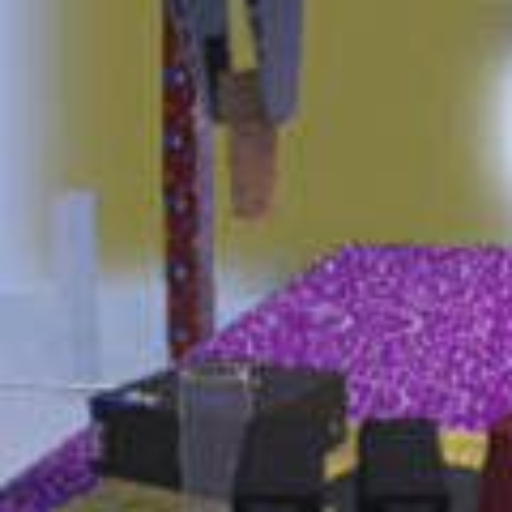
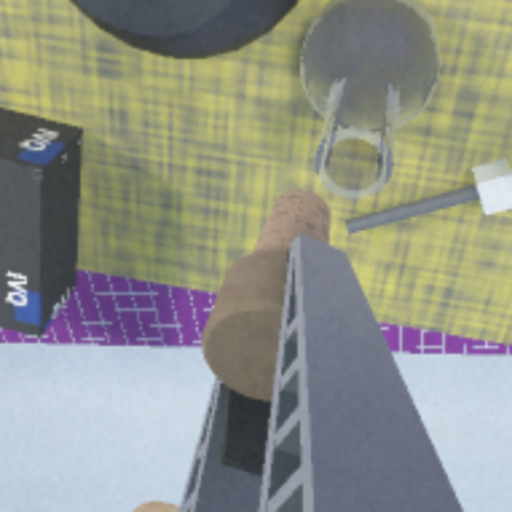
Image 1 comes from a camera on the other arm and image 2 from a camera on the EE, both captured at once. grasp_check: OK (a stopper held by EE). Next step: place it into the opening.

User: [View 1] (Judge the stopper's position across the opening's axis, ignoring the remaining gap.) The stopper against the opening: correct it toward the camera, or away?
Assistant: toward the camera
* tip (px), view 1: [253, 217]
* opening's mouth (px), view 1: [213, 372]
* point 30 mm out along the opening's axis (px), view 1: [210, 273]
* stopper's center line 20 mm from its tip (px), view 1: [252, 150]
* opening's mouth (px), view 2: [353, 164]
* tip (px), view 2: [301, 215]
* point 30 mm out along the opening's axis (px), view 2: [344, 222]
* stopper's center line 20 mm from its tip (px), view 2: [287, 271]
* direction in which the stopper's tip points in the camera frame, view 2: [0.16, -0.53, 0.84]
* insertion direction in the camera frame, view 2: [0.16, -0.53, 0.84]
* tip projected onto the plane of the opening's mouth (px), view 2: [325, 125]
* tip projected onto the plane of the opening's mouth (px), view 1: [255, 368]
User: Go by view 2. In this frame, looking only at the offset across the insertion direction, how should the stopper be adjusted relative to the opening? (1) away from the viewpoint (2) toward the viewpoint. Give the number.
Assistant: 1
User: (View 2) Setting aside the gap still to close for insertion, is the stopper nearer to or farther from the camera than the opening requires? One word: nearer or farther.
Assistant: nearer
